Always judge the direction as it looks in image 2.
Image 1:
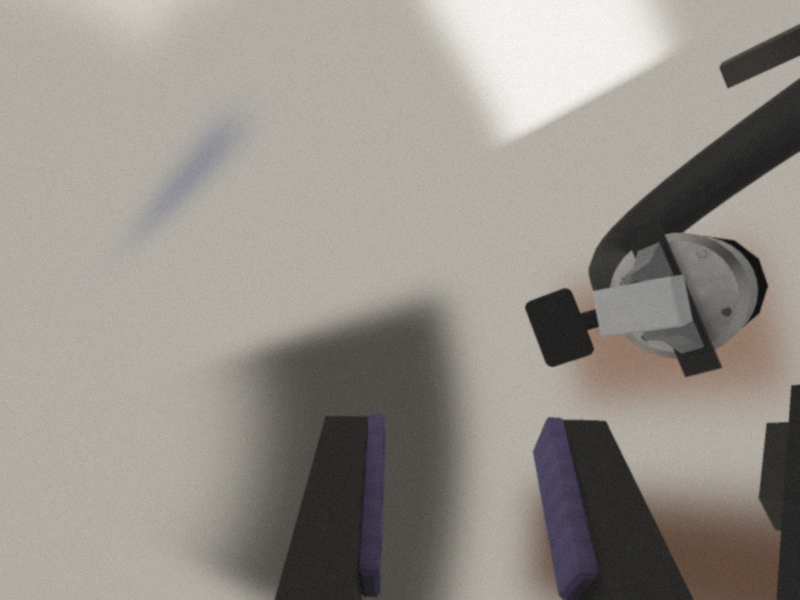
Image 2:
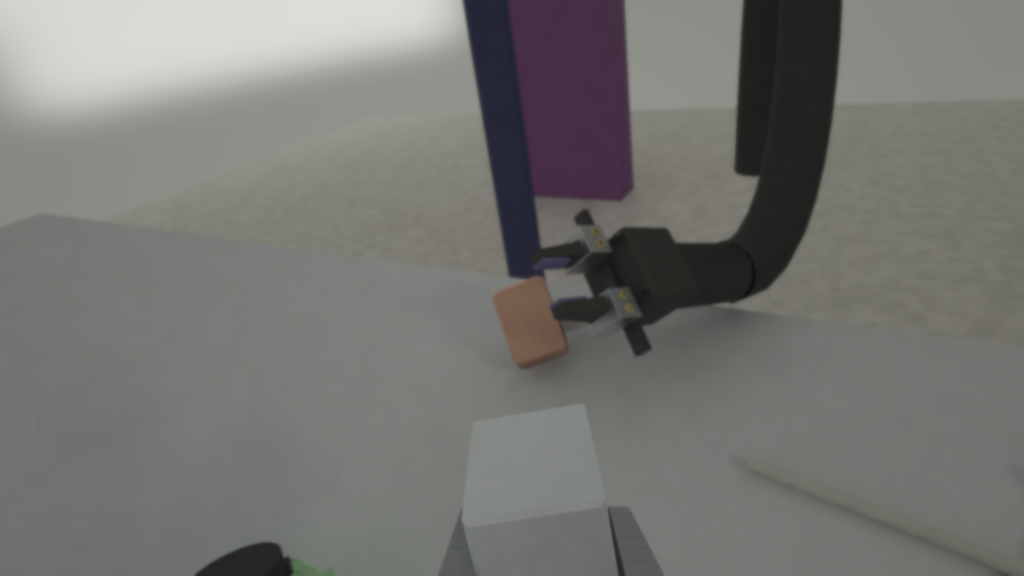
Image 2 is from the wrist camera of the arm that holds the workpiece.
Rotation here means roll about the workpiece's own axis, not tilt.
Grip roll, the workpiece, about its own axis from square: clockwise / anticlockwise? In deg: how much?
anticlockwise, 11°

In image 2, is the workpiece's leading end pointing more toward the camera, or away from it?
away

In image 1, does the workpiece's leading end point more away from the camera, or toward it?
toward
